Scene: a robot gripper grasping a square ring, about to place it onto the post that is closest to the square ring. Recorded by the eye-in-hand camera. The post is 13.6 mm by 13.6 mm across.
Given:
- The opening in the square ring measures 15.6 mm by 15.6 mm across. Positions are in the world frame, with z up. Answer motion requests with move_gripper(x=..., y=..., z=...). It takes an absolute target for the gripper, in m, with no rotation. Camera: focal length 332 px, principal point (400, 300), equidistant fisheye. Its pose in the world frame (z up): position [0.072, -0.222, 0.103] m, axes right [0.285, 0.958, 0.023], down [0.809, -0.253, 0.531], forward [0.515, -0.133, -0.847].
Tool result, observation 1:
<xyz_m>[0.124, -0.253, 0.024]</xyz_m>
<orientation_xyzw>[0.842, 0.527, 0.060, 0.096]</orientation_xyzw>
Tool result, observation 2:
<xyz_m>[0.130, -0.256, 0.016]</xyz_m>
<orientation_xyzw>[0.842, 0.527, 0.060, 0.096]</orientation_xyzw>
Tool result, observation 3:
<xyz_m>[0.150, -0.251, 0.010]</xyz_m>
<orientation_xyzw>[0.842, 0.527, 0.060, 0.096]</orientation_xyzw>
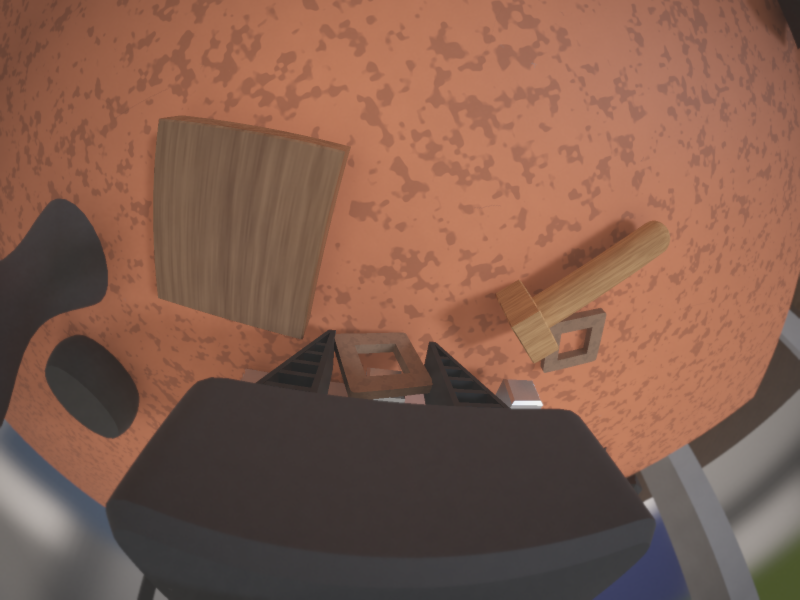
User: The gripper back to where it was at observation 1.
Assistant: move_gripper(x=0.124, y=-0.253, z=0.024)
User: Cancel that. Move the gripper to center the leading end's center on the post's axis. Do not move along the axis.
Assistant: move_gripper(x=0.151, y=-0.249, z=0.013)
